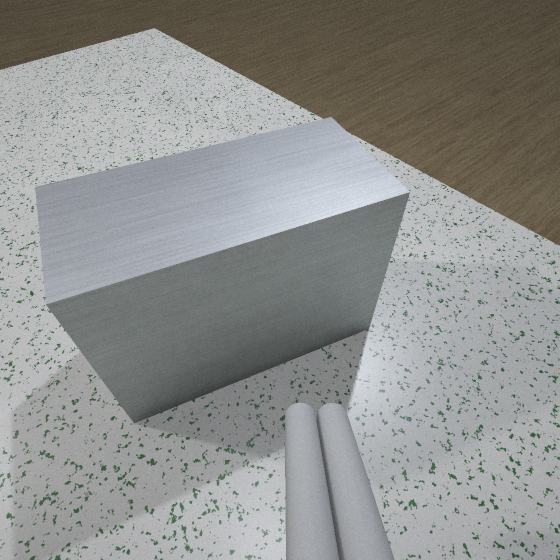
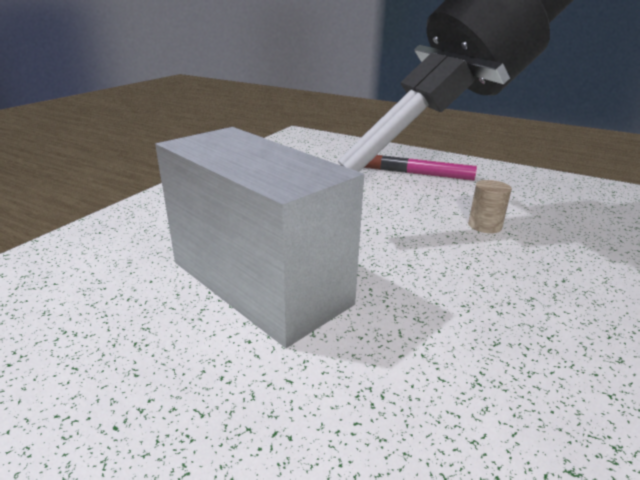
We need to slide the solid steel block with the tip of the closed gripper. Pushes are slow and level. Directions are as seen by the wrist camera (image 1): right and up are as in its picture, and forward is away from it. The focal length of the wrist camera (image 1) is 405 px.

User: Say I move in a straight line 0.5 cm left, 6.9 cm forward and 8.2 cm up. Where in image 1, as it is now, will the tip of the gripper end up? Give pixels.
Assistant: (292, 193)

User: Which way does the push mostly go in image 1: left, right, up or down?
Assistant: up

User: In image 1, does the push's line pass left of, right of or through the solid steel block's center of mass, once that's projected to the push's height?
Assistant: Right of it

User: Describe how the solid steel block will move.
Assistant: It slides, and turns counterclockwise by about 40° (seen from above).

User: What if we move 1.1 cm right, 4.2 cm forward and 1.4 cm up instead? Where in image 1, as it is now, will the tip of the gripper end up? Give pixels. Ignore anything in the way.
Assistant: (335, 348)

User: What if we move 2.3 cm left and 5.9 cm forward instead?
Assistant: (253, 374)
